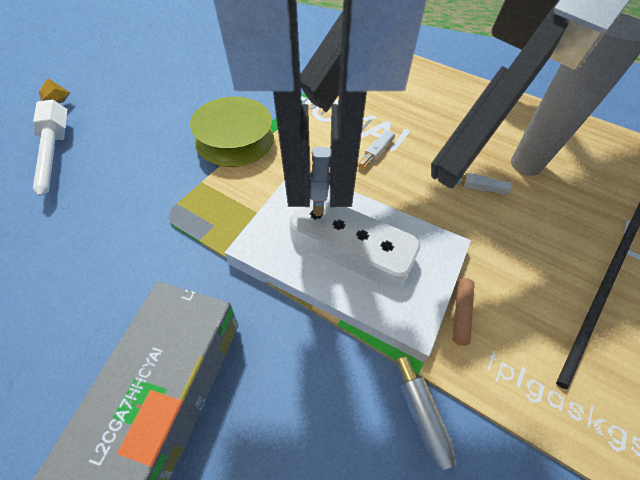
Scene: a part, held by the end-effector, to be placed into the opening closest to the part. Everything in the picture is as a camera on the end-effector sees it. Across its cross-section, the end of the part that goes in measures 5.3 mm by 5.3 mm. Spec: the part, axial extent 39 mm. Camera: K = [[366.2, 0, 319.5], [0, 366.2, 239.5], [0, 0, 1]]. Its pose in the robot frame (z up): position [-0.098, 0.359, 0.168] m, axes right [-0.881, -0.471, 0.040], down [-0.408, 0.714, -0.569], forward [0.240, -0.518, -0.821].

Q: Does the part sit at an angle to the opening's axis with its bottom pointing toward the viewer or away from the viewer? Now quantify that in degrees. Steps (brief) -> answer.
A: Bottom at (318, 212)
30 mm back along its center line: (320, 167)
If it were straight, that would be at (320, 169)
The difference has a component of 1.8 px away from the viewer
At about 1.61 px/mm, that's 1.8 / 1.61 = 1.1 mm
Its upper end leans asin(1.1 / 30) = 2° that way, so its bottom points toward the viewer
=> toward, 2 deg
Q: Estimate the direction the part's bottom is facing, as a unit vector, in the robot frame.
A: [-0.02, 0.03, -1.00]
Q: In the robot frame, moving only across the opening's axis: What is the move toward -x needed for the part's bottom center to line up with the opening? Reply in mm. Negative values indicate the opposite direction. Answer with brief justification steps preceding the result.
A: Move to the right ≈ -1.0 mm, along [-0.90, -0.44, 0.00]
Move away from the viewer ≈ -0.8 mm, along [0.44, -0.90, 0.00]
x: -1.0 × -0.9 + -0.8 × 0.44 = 0.5 mm
=> -0.5
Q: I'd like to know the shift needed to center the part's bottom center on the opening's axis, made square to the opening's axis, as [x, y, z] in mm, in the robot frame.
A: [0.6, 1.1, 0.0]
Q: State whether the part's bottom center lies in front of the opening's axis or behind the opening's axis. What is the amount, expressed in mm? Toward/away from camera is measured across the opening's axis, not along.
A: behind, 0.8 mm
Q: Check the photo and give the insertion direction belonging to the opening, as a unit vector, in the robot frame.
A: [0.00, 0.00, -1.00]
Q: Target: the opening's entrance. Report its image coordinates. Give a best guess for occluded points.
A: (316, 214)
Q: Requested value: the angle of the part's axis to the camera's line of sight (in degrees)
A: 41 deg
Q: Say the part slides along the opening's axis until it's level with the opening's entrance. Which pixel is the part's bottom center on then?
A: (318, 213)
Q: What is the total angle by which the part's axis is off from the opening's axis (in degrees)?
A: 2 deg
